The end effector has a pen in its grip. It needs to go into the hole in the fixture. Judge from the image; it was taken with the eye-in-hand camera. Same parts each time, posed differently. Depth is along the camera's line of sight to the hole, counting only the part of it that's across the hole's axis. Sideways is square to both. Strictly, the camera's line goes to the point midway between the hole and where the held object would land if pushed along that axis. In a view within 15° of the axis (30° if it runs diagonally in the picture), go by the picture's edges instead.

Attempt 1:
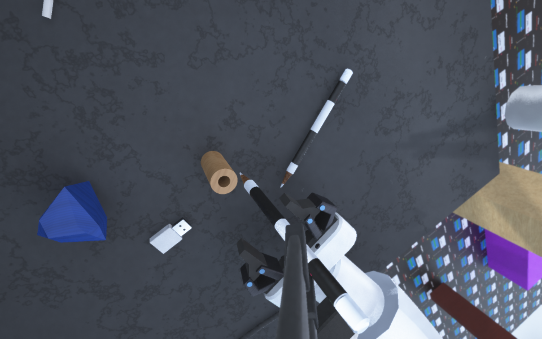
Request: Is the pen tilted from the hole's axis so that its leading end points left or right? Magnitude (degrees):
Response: 5° left
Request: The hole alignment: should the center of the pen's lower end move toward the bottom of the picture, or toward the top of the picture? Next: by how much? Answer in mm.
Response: 5.2 mm down
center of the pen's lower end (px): [239, 172]
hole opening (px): [224, 181]
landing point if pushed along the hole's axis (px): [239, 172]

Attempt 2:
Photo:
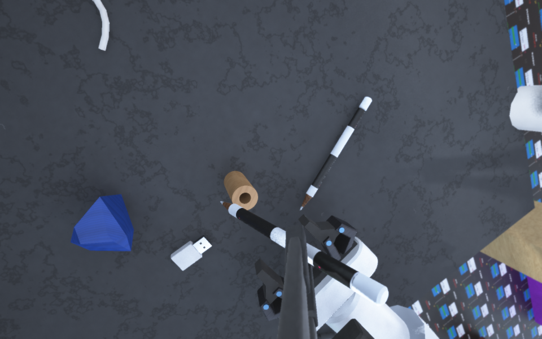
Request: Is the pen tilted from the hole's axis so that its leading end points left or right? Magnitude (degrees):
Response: 20° left
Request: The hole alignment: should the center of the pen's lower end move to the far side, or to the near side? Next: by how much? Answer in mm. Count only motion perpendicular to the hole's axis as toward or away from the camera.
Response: 6.8 mm to the far side
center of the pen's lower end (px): [220, 201]
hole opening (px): [245, 198]
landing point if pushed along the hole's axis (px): [220, 200]

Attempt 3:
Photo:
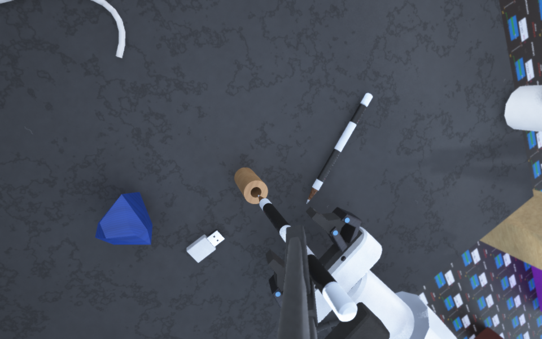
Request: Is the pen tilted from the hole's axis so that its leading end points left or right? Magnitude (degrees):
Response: 0°
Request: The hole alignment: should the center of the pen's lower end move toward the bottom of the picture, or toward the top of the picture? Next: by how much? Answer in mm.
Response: 0.0 mm
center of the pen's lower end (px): [258, 195]
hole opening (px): [256, 192]
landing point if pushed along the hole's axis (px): [256, 192]

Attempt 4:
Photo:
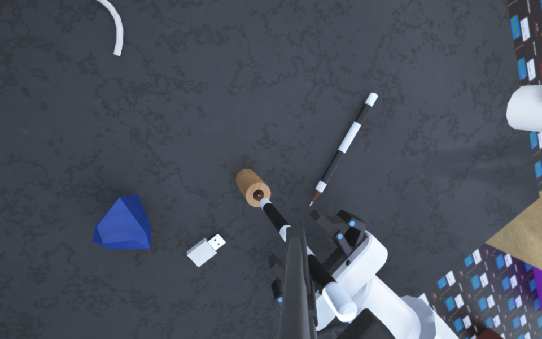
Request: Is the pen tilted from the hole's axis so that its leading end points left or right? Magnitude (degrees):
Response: 0°
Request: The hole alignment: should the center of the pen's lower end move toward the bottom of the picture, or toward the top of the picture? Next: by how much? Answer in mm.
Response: 0.0 mm
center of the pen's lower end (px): [258, 195]
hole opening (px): [258, 195]
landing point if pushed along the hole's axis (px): [258, 195]

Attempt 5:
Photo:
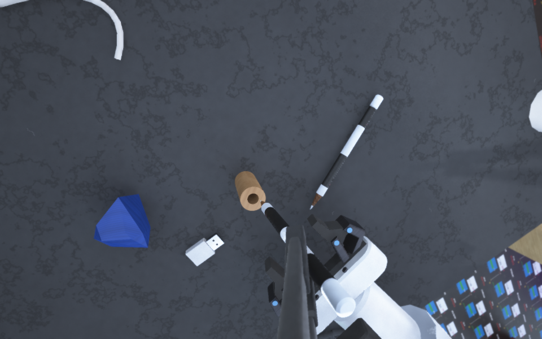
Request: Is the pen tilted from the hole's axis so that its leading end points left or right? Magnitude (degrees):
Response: 4° left
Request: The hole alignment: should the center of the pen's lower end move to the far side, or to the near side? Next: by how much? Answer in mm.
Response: 4.1 mm to the near side
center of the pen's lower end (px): [260, 200]
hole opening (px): [253, 198]
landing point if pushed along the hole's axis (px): [260, 200]

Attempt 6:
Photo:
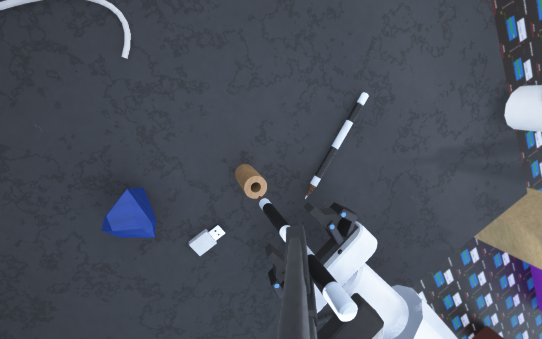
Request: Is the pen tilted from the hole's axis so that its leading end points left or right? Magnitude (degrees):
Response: 0°
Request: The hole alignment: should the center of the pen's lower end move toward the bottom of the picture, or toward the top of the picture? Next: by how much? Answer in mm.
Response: 0.9 mm up
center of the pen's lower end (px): [258, 195]
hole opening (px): [255, 187]
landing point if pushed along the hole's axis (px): [253, 188]

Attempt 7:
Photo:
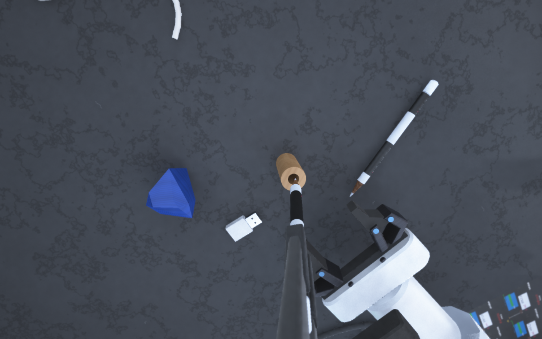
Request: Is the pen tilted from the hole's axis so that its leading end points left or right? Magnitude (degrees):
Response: 9° right
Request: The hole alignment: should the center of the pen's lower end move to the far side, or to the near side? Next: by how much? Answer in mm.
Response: 0.2 mm to the far side
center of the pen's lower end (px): [295, 178]
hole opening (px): [293, 179]
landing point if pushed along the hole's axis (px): [295, 178]

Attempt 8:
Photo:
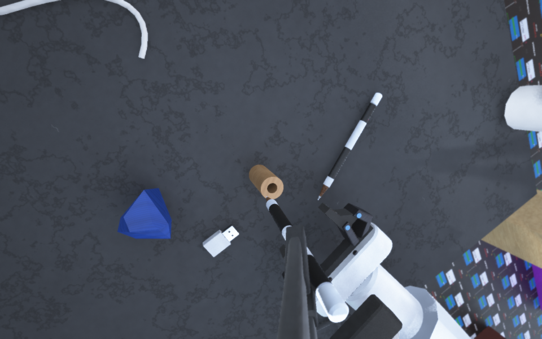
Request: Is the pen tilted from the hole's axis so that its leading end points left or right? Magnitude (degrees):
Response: 5° right
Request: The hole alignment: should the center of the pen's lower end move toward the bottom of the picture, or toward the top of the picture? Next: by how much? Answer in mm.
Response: 2.1 mm up
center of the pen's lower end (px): [266, 196]
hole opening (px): [272, 188]
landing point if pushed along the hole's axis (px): [262, 191]
